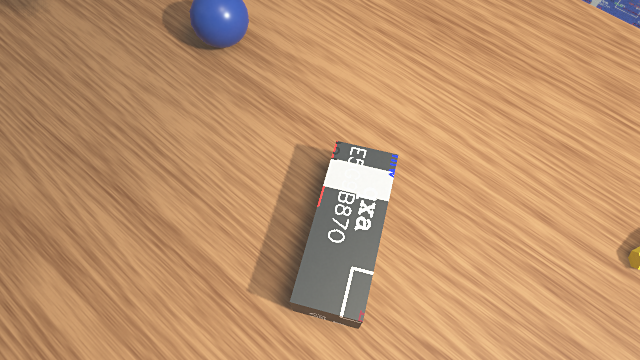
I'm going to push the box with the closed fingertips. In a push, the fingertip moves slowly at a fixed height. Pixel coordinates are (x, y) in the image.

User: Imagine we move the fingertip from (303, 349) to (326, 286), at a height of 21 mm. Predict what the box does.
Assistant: It slides along with almost no turn.
